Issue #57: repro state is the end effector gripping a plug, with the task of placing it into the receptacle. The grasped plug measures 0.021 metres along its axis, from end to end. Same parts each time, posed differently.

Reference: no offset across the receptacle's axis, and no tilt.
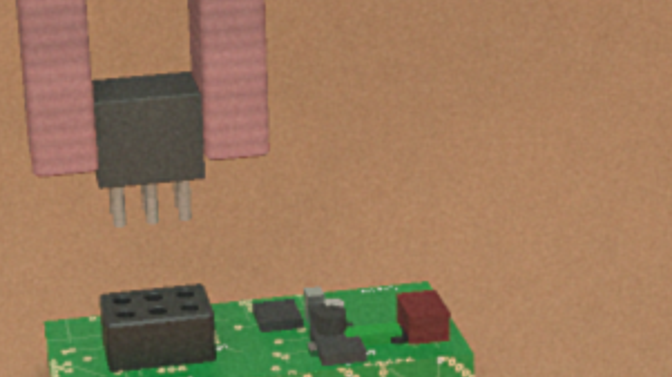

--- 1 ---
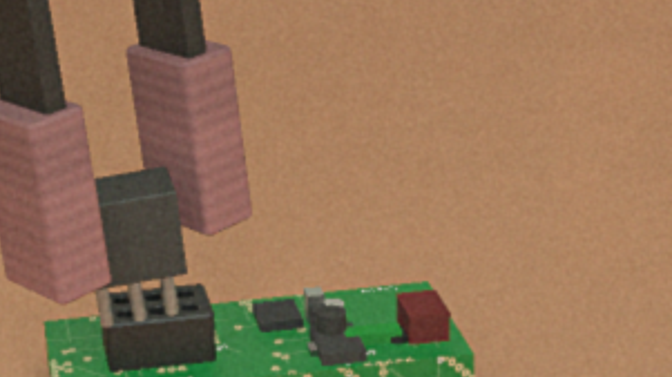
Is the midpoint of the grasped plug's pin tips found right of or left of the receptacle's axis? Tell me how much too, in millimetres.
2.8 mm left
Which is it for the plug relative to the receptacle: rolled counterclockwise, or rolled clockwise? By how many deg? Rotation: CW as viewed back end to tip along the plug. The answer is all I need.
0 deg
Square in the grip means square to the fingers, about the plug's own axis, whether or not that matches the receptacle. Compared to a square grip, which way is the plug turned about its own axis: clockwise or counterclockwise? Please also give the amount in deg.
32 deg clockwise
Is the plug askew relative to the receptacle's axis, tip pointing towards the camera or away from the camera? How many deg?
1 deg away
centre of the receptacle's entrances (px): (155, 303)
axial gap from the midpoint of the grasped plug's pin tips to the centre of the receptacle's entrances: 1.1 mm

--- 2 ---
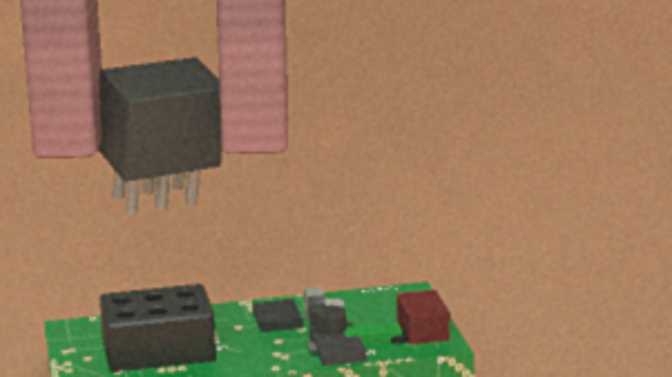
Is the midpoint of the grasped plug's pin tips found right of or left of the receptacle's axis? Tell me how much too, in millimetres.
0.8 mm right
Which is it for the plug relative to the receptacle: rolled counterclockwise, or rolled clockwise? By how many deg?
17 deg counterclockwise
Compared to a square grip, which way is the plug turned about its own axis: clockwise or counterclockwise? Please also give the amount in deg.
28 deg counterclockwise
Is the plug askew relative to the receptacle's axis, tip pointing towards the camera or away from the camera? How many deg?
8 deg away
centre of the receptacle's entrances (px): (155, 303)
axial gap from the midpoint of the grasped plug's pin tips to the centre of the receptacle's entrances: 17.1 mm
